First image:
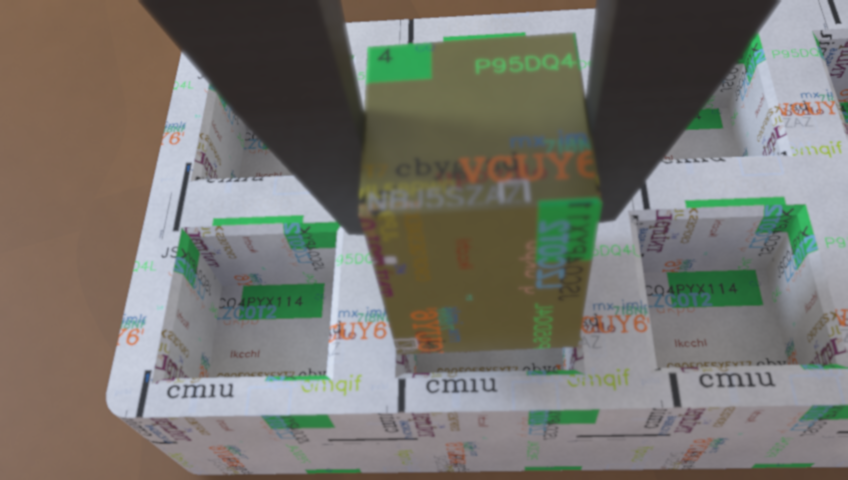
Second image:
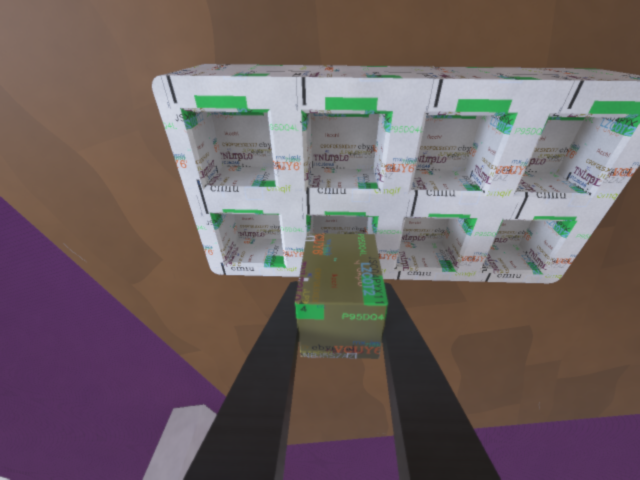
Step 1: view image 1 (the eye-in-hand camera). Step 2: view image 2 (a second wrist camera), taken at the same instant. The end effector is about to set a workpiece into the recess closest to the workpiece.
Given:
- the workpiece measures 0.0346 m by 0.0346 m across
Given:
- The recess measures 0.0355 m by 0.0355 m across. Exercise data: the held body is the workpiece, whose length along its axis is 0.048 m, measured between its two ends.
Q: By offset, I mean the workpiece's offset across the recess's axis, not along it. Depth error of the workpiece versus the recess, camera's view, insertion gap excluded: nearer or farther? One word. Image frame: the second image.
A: farther
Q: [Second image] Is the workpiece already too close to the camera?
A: No
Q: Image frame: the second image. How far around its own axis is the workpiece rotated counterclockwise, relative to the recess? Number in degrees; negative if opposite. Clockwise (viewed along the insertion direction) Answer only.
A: 1
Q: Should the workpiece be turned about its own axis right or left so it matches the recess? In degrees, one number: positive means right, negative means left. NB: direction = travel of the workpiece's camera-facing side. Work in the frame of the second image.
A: 1
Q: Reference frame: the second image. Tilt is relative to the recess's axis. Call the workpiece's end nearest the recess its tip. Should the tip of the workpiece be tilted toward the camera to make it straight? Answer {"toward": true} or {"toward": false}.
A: {"toward": true}
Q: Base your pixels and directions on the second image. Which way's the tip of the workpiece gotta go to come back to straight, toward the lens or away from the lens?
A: Toward
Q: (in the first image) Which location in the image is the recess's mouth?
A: (486, 291)
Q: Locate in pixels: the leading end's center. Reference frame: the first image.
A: (482, 274)
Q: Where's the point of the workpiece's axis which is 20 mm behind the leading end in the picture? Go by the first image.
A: (479, 219)
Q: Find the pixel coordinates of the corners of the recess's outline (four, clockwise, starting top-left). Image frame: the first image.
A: (406, 225), (562, 219), (576, 366), (403, 370)
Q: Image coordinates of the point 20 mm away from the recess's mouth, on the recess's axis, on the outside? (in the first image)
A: (484, 245)
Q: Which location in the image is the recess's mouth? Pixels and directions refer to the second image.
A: (340, 244)
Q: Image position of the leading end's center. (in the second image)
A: (339, 259)
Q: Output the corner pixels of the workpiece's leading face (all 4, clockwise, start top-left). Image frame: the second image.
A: (307, 233), (373, 234), (368, 282), (310, 282)
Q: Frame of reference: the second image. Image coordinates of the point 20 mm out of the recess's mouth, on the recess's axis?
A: (341, 267)
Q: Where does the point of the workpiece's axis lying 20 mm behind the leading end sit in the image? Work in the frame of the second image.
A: (340, 285)
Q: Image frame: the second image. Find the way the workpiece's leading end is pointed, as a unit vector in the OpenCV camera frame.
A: [0.03, -0.56, 0.83]
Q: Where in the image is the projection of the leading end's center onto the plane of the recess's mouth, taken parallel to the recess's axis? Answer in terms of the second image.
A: (339, 246)
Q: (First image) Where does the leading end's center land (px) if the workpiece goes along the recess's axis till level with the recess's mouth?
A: (484, 299)
